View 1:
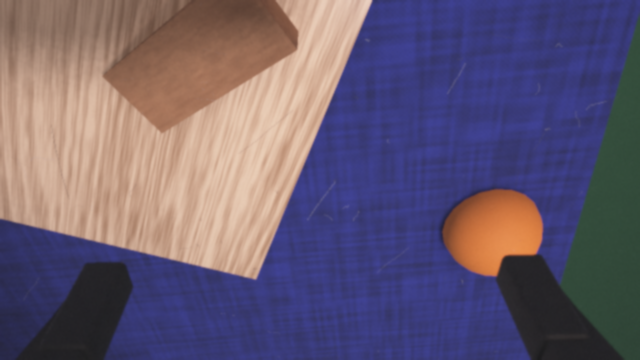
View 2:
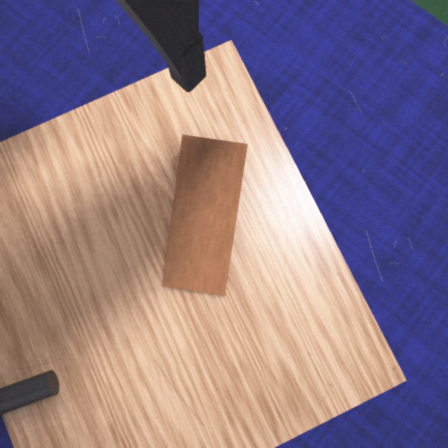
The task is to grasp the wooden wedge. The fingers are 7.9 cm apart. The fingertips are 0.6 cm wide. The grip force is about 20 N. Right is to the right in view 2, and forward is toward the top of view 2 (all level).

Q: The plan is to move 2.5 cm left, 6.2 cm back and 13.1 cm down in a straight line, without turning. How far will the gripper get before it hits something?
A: All the way
